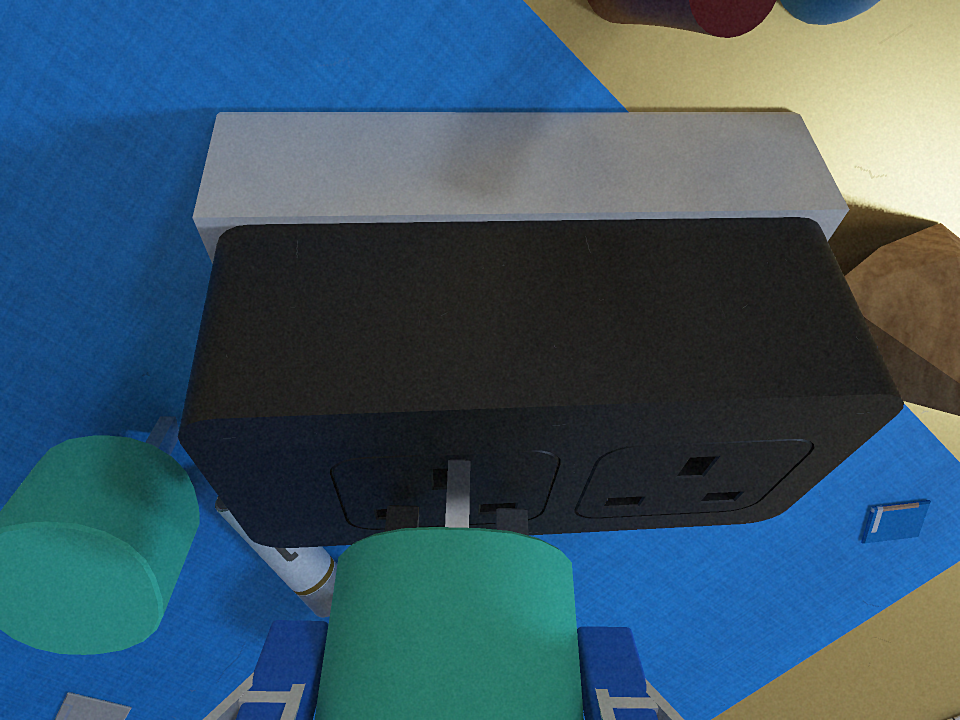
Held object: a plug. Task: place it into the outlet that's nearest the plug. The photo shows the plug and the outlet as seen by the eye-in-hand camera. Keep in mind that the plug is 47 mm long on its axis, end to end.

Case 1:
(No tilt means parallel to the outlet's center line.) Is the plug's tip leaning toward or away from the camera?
It's leaning away from the camera.
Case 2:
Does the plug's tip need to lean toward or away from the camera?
It needs to lean toward the camera.
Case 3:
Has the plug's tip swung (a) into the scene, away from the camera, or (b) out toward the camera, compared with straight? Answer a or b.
a
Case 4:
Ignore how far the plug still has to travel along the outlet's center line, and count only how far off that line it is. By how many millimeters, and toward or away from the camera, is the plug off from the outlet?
5.7 mm toward the camera.
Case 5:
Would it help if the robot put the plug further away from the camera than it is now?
Yes
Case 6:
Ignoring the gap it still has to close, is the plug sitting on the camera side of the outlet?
Yes
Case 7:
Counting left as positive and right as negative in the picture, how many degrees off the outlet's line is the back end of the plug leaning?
4°
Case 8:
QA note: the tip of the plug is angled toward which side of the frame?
Right
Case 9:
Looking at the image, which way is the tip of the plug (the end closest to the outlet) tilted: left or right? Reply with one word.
right
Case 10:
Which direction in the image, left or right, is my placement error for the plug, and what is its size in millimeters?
Right, 2.3 mm
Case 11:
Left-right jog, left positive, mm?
2.3 mm
